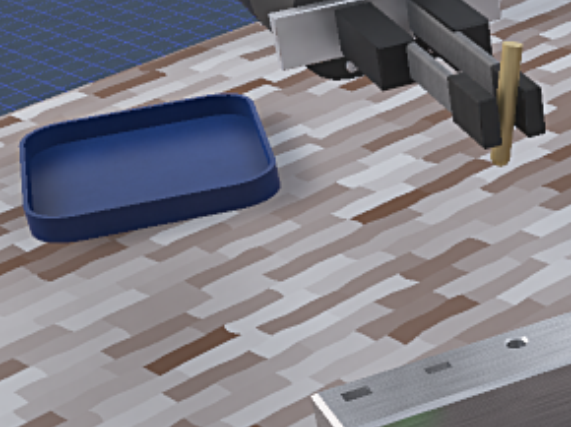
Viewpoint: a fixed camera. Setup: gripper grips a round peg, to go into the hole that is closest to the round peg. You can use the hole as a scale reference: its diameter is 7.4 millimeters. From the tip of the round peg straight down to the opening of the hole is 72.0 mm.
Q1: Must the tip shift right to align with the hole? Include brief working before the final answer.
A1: Tip at [499, 166], hole at [516, 342]
Gap along the axis ≈ 72.0 mm
Pushed straight in, it lands at [521, 348]
Its miss has a component of 4.7 px right
Scale that way ≈ 2.72 px/mm
Offset = 4.7 / 2.72 = 1.7 mm
So: No

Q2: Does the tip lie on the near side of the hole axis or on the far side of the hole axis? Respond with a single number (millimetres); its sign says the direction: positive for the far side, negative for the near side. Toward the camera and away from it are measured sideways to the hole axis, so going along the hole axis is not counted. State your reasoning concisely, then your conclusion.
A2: Tip at [499, 166], hole at [516, 342]
Gap along the axis ≈ 72.0 mm
Pushed straight in, it lands at [521, 348]
Its miss has a component of 6.7 px to the near side
Scale that way ≈ 1.34 px/mm
Offset = 6.7 / 1.34 = 5.0 mm
So: -5.0

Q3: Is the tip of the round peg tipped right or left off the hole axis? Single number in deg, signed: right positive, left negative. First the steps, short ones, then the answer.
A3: Tip at [499, 166]
30 mm back along its center line: [508, 79]
If it were straight, that would be at [489, 82]
The difference has a component of 20.2 px right
At about 3.0 px/mm, that's 20.2 / 3.0 = 6.7 mm
Its upper end leans asin(6.7 / 30) = 13° that way, so its tip points left
So: -13

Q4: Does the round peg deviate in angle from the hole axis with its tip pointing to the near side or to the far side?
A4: Near side
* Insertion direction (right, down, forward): [0.08, 0.82, 0.57]
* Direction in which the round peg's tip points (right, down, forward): [-0.14, 0.87, 0.46]
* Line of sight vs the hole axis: 61°
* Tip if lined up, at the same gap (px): [493, 160]
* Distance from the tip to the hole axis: 5.3 mm
